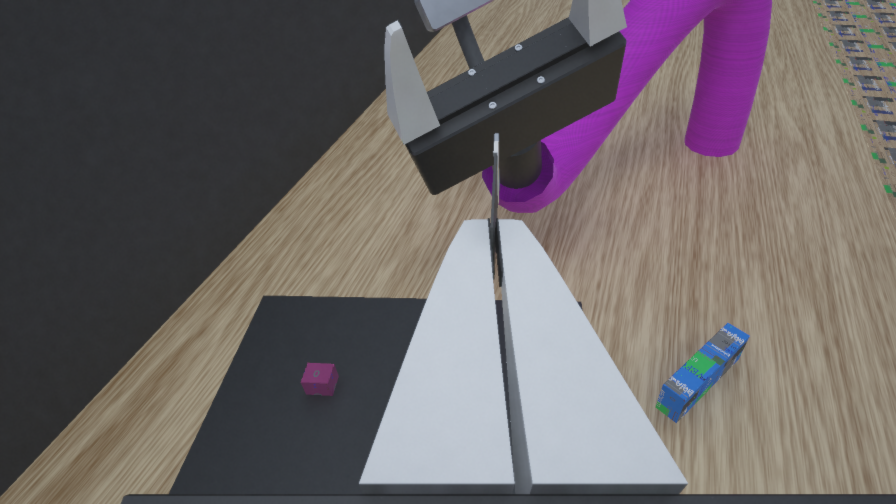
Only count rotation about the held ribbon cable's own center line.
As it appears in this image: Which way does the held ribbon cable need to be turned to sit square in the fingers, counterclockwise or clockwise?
Clockwise
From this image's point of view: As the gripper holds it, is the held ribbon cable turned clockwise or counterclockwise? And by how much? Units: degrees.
Counterclockwise, 5°
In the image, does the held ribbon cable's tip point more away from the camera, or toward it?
Away
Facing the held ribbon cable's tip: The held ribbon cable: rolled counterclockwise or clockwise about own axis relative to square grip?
Clockwise
